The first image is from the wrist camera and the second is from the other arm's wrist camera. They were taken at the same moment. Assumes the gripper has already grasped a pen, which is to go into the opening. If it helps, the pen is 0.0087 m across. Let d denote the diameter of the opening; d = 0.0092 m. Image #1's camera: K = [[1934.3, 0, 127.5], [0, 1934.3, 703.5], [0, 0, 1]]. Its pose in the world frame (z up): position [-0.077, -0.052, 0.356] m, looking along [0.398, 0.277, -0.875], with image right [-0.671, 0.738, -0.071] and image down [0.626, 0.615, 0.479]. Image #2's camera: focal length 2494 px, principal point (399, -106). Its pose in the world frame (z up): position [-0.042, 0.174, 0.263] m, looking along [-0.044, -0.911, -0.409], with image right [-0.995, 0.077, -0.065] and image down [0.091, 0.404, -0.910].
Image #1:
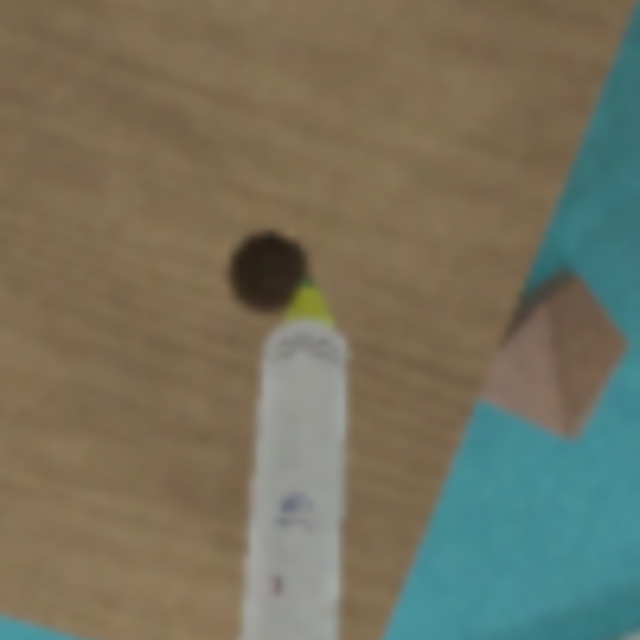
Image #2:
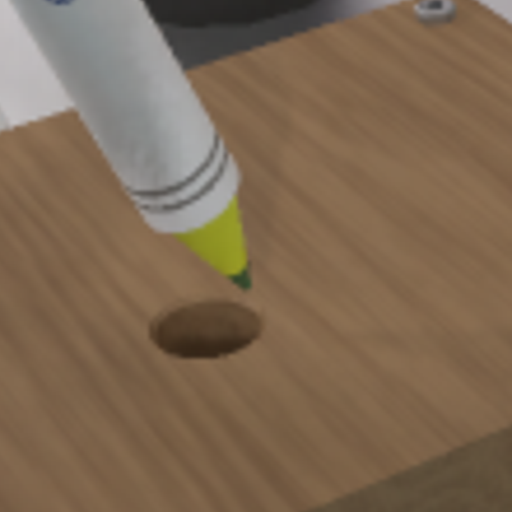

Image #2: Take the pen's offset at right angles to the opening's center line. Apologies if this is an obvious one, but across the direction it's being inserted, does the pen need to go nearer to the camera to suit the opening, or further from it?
further

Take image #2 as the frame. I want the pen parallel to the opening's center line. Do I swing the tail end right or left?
right

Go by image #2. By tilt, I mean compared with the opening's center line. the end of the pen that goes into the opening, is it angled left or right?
right

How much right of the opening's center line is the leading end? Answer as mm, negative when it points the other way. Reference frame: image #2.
+3.7

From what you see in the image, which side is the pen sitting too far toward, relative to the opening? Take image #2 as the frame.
The right

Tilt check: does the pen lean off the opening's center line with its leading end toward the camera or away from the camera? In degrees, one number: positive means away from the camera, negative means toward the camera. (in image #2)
+13

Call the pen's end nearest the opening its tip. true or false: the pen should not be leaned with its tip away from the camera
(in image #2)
true
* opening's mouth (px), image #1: (269, 273)
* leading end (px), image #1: (310, 278)
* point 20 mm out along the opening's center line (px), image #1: (267, 329)
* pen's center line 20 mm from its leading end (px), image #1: (302, 401)
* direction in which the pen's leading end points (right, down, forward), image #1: [0.10, -0.77, 0.63]
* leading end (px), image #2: (246, 286)
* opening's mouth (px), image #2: (207, 324)
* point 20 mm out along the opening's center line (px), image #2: (184, 123)
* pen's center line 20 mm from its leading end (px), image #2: (153, 129)
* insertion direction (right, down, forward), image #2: [0.07, 0.91, 0.41]
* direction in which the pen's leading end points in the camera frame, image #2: [0.34, 0.72, 0.60]
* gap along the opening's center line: 5.2 mm
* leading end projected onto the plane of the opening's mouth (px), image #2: (252, 337)
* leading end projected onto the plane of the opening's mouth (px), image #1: (309, 265)

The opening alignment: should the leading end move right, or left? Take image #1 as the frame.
left
